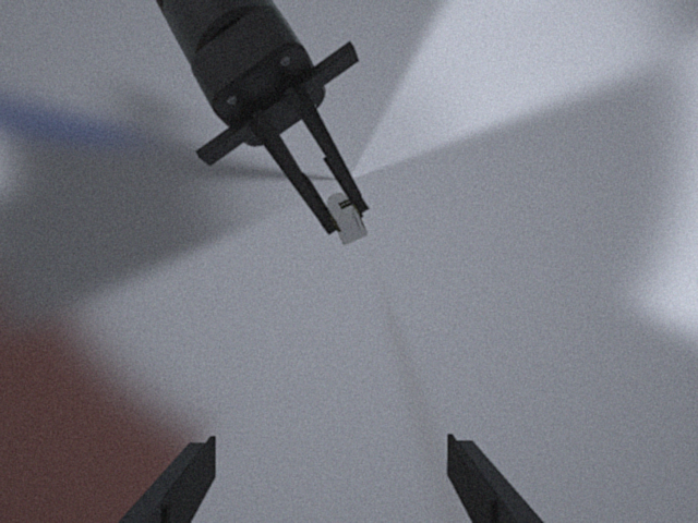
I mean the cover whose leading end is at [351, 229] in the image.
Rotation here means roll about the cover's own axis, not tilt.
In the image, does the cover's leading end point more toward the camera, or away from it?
Toward
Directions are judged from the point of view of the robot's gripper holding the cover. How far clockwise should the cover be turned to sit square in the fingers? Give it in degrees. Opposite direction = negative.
10.0
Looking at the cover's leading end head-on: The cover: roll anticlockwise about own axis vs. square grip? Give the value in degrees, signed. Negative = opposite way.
-10.0
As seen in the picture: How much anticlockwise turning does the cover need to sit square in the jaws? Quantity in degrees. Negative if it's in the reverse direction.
10.0
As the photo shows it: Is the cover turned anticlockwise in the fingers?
No
